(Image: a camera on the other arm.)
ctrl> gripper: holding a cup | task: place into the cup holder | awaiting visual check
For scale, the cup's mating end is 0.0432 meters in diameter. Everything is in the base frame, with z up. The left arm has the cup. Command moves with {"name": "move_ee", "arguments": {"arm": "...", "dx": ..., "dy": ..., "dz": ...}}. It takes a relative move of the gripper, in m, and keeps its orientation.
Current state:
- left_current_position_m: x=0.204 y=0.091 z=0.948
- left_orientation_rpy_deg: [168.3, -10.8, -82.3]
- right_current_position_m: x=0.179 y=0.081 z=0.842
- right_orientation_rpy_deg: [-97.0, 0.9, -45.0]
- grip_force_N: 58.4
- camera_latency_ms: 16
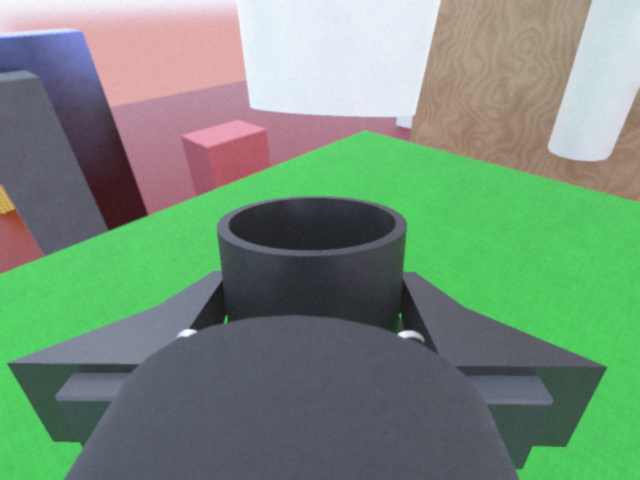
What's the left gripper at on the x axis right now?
0.204 m
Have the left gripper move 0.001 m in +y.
{"name": "move_ee", "arguments": {"arm": "left", "dx": 0.000, "dy": 0.001, "dz": 0.000}}
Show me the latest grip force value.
58.4 N
